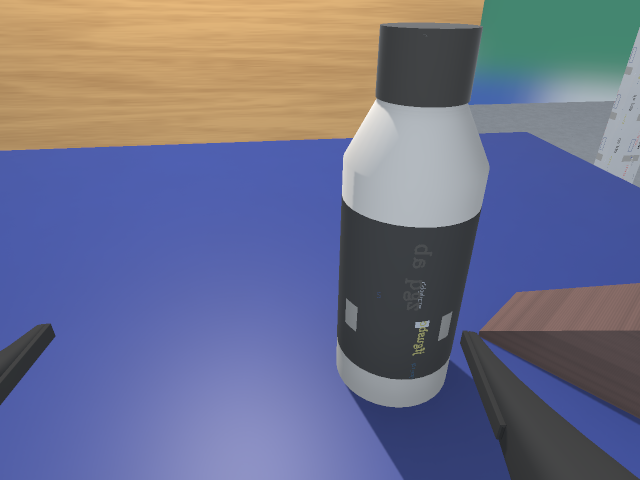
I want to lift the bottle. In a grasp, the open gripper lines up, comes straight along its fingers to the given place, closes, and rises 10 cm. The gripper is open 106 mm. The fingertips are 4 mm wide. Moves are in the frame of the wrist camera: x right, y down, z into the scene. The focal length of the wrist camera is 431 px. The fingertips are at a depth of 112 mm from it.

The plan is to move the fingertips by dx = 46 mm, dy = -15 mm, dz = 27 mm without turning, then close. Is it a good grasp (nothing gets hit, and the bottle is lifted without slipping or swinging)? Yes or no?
No
